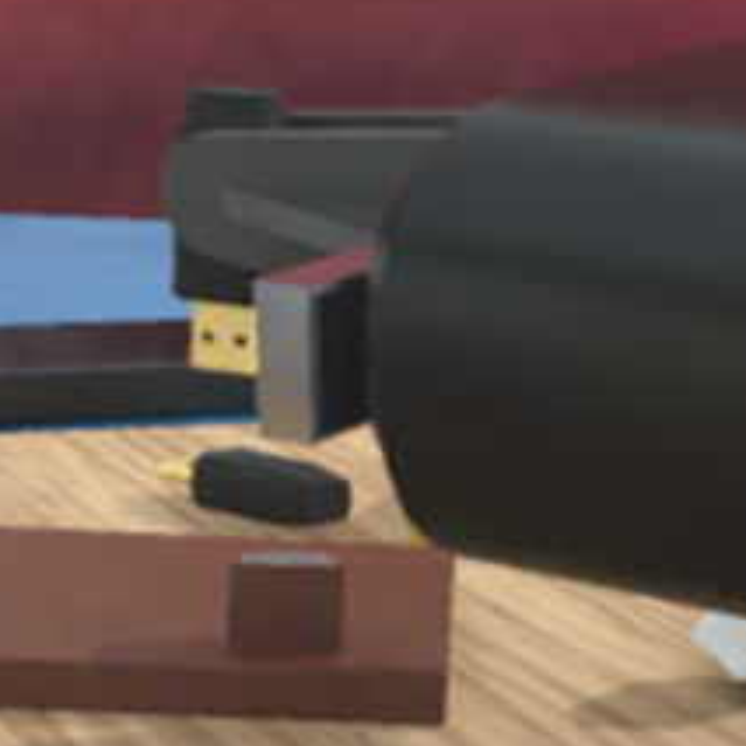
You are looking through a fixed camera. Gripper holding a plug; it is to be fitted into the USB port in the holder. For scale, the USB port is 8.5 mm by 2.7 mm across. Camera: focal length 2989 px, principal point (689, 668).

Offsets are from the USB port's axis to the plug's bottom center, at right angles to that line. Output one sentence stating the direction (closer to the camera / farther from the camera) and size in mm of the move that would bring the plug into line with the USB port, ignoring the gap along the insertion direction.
Move it 7.2 mm farther from the camera.

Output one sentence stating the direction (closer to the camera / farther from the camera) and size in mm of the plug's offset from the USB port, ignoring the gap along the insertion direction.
The plug is 7.2 mm closer to the camera.

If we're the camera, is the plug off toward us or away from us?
toward us

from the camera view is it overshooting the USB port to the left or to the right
to the left
